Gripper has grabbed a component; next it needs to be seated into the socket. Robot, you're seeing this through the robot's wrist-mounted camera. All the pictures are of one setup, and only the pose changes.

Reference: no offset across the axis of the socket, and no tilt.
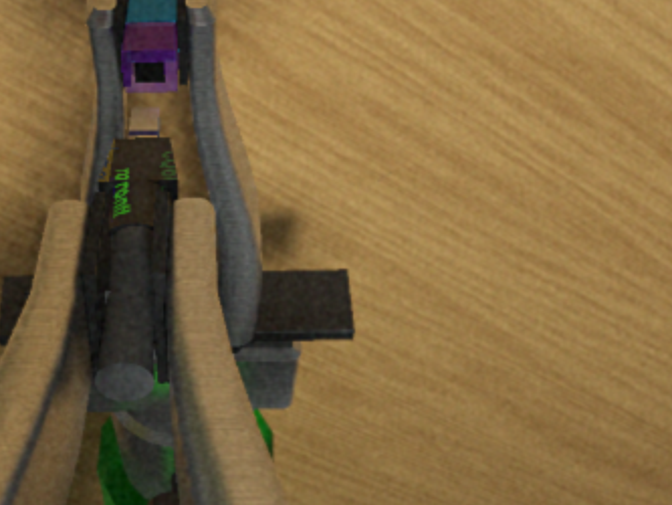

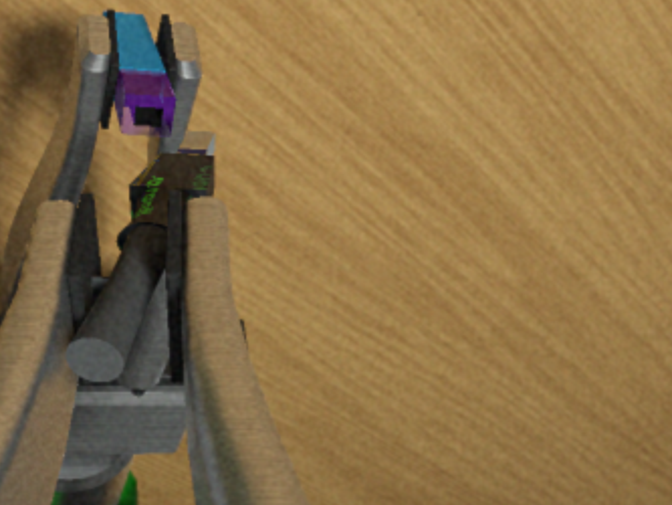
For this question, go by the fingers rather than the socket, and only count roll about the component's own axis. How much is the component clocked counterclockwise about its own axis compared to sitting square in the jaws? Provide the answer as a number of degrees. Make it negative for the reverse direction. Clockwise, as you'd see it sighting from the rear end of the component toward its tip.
0.2
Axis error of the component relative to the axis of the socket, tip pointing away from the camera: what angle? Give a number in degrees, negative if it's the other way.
9.6
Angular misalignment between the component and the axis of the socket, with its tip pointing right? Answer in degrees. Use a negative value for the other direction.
19.2
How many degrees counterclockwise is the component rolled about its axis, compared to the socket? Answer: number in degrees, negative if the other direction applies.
10.3
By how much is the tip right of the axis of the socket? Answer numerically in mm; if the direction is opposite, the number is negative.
7.3
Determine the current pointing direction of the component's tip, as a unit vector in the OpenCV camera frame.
[0.21, -0.52, 0.83]

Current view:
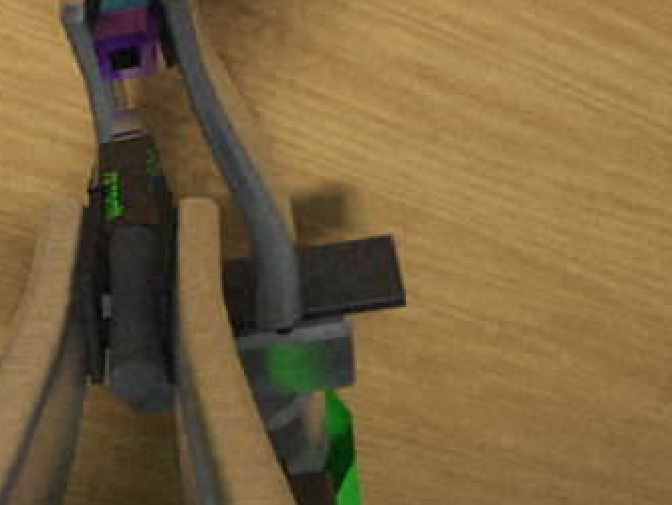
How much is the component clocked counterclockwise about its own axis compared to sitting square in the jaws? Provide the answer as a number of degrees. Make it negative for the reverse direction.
9.1
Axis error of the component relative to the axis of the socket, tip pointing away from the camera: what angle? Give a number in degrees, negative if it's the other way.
1.0
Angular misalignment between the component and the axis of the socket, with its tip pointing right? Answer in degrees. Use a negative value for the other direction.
-4.0
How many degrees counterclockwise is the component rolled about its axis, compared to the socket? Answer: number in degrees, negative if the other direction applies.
-0.5
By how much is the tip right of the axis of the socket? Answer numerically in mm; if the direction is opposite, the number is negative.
1.8
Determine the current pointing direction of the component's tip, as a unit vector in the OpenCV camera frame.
[-0.06, -0.61, 0.79]

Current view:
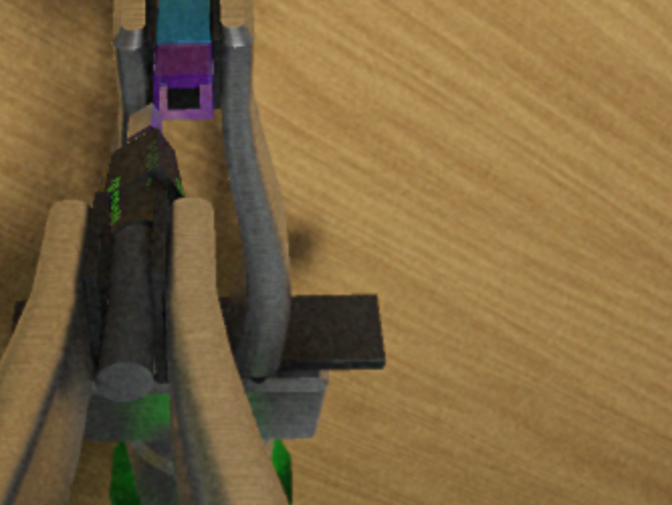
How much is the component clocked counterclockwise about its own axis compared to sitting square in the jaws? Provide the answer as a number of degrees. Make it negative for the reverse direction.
31.8
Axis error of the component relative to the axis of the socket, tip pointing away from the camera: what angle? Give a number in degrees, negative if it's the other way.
0.0
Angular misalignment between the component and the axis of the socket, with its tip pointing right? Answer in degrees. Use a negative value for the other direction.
0.0
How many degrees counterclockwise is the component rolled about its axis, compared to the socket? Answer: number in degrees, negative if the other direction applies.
31.8
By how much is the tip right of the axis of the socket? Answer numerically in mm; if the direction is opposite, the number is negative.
-5.8
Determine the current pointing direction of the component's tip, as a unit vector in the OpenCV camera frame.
[0.01, -0.62, 0.79]

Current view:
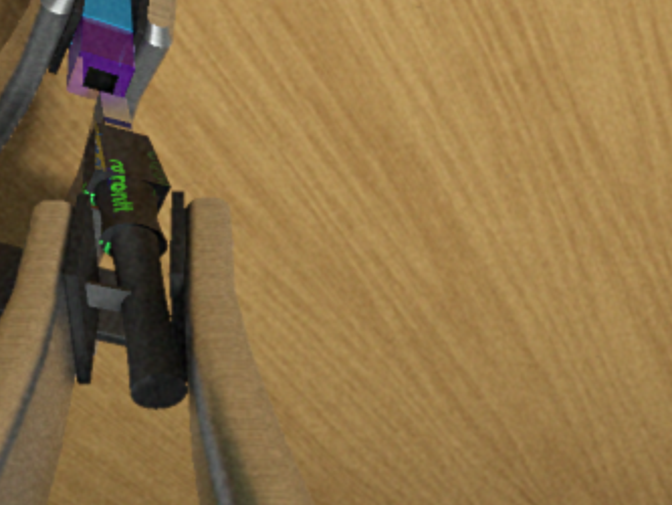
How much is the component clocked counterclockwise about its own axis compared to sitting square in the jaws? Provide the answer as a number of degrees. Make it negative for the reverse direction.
-24.1
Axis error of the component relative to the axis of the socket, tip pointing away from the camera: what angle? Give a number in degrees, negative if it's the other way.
0.5
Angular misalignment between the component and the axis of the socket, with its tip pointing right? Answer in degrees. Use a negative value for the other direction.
-4.4
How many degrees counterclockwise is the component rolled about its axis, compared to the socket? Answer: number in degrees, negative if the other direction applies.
-0.4
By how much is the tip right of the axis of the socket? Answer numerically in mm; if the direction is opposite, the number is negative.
1.5
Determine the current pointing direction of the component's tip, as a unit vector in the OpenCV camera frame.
[-0.14, -0.67, 0.73]

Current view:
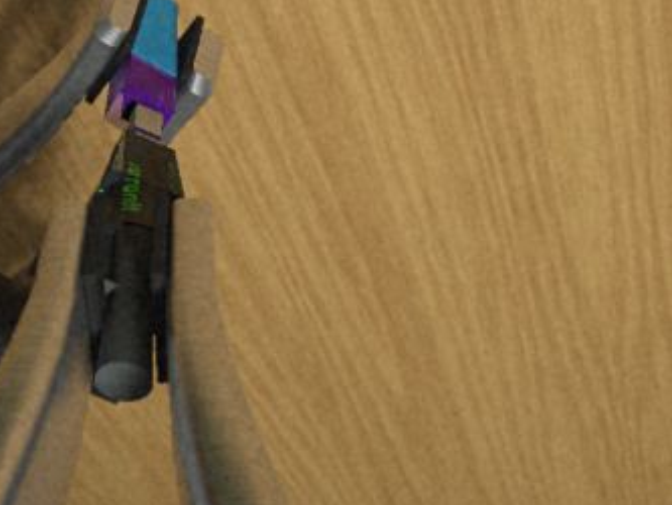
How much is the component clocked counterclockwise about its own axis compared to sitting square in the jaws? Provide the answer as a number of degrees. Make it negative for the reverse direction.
-27.7
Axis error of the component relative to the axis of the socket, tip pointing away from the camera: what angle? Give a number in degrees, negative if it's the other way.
0.0
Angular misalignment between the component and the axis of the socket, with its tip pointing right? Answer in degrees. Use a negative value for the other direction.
0.0
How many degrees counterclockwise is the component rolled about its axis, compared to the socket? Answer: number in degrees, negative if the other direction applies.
5.4
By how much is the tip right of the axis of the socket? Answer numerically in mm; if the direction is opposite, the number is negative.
1.1
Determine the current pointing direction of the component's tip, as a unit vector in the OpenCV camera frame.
[0.01, -0.62, 0.79]
